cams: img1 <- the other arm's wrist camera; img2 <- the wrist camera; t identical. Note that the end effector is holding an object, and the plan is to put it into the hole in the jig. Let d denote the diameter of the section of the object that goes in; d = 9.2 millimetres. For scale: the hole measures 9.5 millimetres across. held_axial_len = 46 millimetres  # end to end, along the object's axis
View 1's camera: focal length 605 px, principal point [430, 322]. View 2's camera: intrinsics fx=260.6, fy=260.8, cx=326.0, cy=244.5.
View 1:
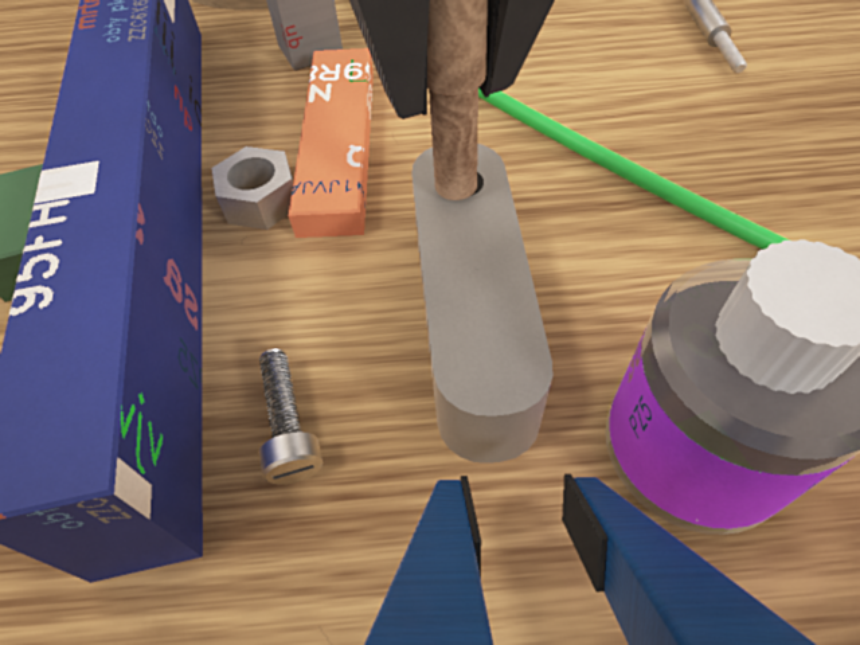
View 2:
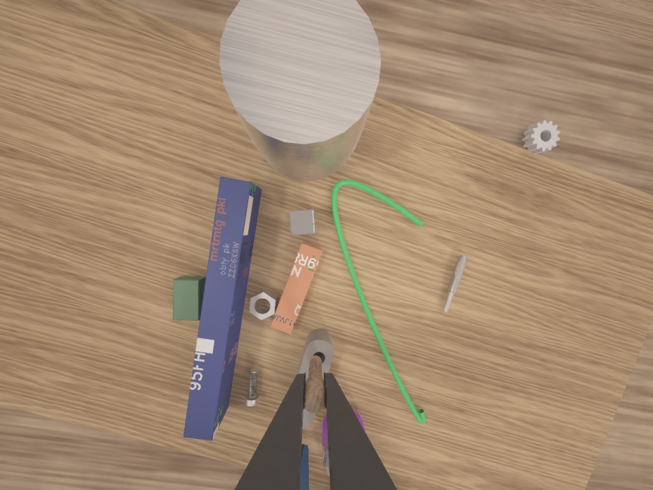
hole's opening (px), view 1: [462, 182]
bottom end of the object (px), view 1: [455, 185]
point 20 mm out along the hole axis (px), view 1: [463, 104]
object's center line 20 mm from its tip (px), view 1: [454, 107]
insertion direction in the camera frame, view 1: [0.04, 0.57, 0.82]
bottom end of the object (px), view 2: [315, 361]
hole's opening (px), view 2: [318, 358]
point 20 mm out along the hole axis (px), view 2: [319, 373]
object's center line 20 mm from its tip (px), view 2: [315, 377]
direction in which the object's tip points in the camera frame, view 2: [-0.03, -0.08, 1.00]
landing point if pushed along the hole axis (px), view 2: [315, 360]
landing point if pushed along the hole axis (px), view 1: [456, 190]
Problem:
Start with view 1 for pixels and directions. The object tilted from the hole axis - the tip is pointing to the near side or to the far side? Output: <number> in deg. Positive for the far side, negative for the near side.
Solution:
+1
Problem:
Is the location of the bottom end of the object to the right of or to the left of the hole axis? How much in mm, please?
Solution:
1.5 mm left
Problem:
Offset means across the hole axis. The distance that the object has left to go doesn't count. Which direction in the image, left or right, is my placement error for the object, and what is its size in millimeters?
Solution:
Left, 1.5 mm
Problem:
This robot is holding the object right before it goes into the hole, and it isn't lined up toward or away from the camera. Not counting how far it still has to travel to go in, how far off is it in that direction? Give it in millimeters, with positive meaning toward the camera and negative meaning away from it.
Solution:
+2.6 mm
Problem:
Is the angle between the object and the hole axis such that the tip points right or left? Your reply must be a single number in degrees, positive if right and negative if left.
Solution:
+1
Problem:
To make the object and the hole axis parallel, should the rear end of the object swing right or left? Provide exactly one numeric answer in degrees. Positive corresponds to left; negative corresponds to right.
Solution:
-1
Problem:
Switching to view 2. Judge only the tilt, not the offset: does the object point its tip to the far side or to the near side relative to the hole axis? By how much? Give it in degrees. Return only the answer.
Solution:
0 deg
